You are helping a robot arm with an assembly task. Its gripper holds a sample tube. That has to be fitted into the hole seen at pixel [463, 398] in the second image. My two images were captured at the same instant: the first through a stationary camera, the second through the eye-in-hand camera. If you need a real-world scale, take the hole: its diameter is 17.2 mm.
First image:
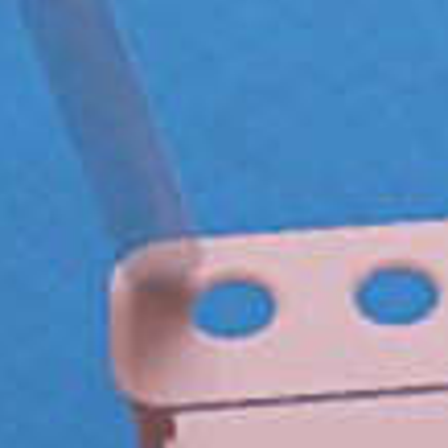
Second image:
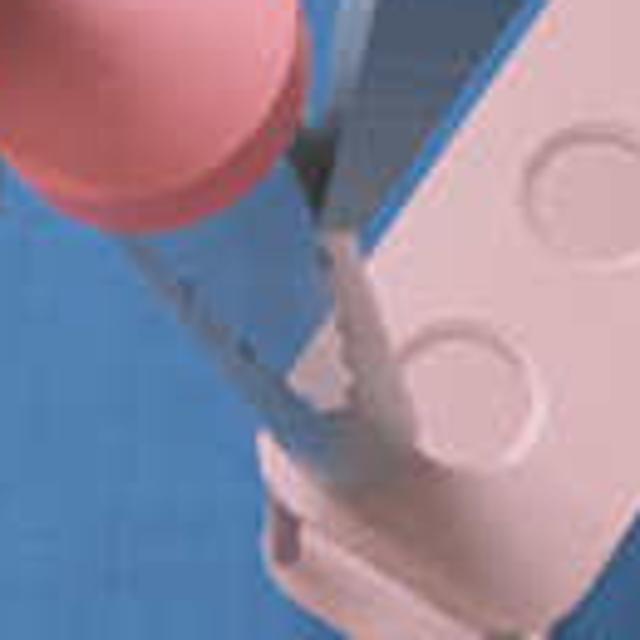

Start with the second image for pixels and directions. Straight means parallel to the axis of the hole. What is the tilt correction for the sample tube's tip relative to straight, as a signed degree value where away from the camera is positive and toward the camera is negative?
-8°
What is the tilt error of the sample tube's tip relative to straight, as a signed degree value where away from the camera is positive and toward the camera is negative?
+8°
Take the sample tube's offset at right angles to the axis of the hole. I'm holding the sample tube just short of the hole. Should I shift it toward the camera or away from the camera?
I should shift it away from the camera.
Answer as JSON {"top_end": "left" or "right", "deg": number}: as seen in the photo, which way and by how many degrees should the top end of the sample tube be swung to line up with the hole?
{"top_end": "right", "deg": 7}
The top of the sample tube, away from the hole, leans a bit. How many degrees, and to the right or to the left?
7° to the left
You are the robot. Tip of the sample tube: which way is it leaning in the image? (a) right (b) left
a
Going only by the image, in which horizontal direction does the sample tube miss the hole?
Leftward
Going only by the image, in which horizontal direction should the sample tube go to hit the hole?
Rightward
